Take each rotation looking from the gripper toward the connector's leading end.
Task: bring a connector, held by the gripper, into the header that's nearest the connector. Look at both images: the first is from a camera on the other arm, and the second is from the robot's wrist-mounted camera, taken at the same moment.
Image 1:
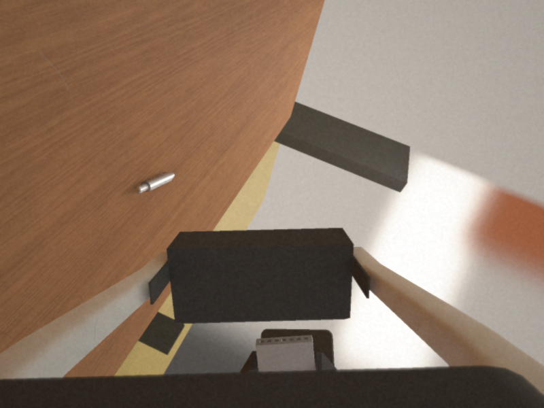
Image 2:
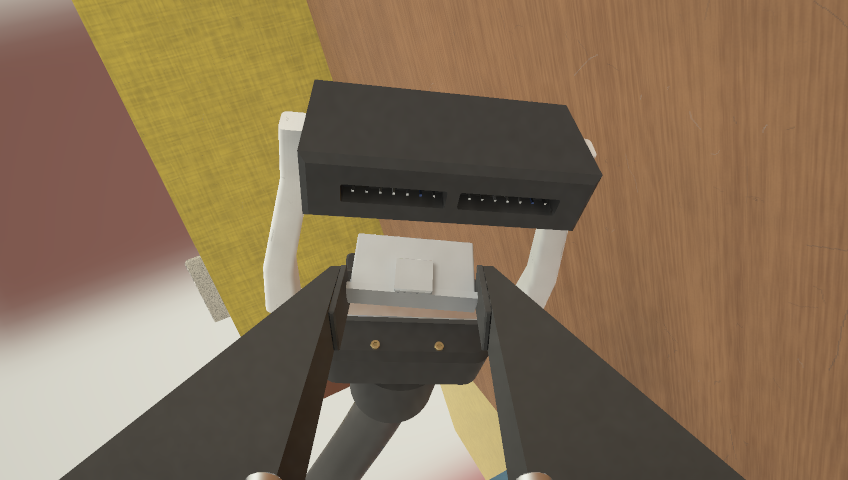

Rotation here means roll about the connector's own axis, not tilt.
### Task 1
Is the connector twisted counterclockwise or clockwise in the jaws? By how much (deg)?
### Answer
5 degrees clockwise

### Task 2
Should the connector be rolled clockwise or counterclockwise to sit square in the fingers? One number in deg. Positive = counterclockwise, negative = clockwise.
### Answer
5
